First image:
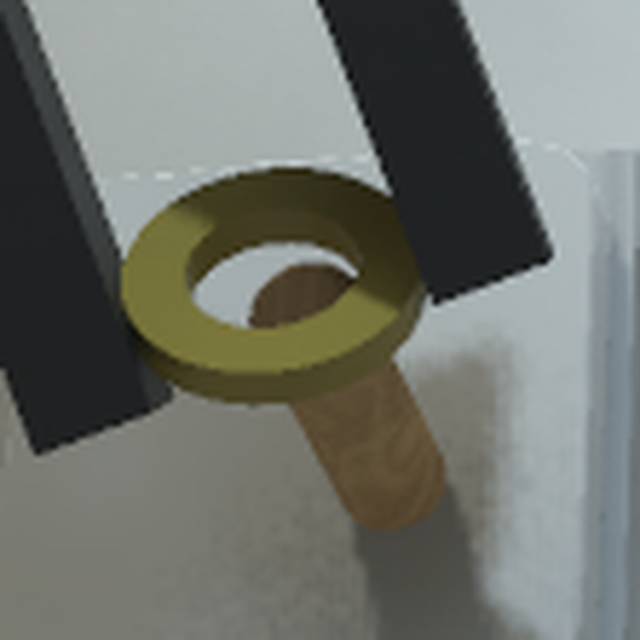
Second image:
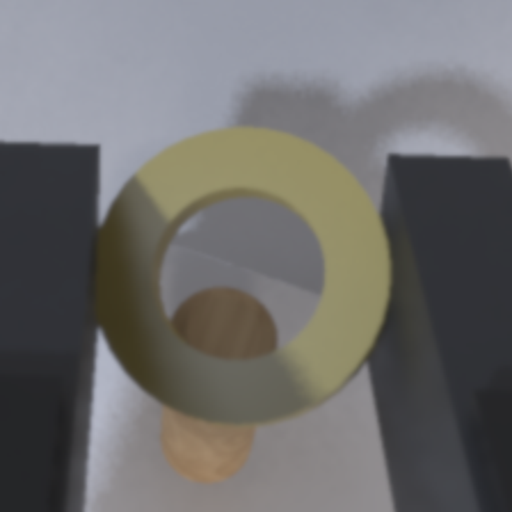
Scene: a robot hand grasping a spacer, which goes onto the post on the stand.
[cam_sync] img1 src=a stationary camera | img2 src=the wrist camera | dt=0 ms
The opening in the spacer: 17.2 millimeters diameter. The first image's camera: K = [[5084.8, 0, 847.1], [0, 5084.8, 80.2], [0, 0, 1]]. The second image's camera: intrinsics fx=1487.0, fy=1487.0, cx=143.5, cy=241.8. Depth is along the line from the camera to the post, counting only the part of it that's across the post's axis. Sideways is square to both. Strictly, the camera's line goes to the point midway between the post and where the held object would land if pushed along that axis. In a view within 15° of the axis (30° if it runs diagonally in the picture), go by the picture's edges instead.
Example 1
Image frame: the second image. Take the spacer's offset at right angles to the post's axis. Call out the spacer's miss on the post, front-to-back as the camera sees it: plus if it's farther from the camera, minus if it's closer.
+3.4 mm
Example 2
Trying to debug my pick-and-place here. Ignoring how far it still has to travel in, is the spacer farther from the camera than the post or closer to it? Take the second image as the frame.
Farther
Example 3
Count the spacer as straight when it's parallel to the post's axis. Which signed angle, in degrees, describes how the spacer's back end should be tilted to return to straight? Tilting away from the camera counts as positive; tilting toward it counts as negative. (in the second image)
+15°
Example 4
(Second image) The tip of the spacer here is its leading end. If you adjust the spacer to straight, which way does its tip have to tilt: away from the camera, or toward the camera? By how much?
Toward the camera, 15 degrees
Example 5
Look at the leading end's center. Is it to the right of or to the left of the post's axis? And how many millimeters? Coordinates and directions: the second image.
right, 1.1 mm
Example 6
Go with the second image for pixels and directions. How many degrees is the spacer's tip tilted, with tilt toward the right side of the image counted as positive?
9°
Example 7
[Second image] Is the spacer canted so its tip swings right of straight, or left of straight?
Right
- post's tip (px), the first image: [300, 302]
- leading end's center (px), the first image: [277, 302]
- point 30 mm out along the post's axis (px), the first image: [219, 145]
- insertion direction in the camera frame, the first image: [0.17, 0.53, 0.83]
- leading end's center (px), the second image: [243, 280]
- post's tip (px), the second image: [223, 331]
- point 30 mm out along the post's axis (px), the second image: [244, 207]
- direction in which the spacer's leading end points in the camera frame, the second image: [0.20, 0.18, 0.96]
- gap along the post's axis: 6.2 mm
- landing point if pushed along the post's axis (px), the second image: [239, 303]
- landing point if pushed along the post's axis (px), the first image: [293, 333]
